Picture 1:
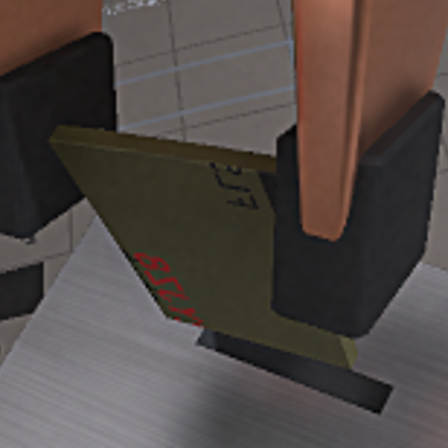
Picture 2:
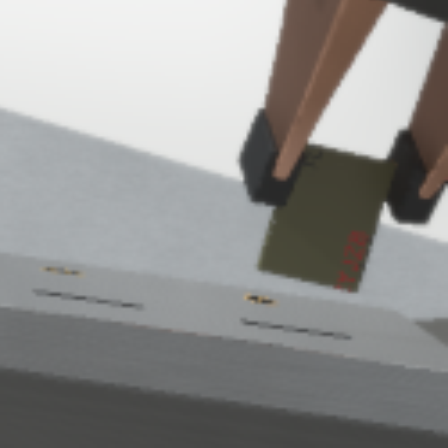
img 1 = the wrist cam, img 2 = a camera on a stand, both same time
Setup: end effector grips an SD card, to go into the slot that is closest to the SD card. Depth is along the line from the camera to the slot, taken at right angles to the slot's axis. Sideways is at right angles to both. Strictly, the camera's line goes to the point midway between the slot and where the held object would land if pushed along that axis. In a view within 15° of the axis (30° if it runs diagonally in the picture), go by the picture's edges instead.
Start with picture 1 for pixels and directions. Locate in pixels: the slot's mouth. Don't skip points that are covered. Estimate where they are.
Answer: (291, 364)
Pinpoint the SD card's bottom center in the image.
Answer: (258, 335)
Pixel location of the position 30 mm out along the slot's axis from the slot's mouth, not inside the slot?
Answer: (242, 223)
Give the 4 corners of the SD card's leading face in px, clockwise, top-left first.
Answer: (174, 304), (359, 354), (351, 370), (166, 318)
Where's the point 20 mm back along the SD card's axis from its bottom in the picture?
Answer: (202, 228)
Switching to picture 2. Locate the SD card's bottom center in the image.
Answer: (306, 281)
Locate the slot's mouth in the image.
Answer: (296, 329)
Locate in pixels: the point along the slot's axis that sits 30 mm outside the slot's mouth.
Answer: (321, 205)
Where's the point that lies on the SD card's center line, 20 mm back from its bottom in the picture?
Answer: (330, 200)
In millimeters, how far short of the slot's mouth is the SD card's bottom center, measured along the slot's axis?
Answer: 11.2 mm
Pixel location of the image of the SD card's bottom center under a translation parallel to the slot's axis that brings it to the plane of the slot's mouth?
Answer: (297, 327)
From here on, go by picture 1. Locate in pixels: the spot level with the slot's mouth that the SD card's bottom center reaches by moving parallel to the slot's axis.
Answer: (275, 378)
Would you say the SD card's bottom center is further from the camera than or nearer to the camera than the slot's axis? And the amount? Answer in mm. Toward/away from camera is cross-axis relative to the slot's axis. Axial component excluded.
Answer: 1.2 mm nearer
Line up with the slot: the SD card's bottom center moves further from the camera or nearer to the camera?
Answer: Further
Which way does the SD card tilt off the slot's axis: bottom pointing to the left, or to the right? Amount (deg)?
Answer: 4° right
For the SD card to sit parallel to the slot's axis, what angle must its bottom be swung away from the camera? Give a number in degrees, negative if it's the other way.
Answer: 4
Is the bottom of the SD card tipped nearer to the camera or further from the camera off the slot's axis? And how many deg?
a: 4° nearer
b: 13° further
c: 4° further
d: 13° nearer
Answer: a
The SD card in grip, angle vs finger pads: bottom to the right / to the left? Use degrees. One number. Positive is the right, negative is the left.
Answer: 5
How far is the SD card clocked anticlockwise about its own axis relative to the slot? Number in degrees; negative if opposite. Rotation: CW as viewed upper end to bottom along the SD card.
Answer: 2
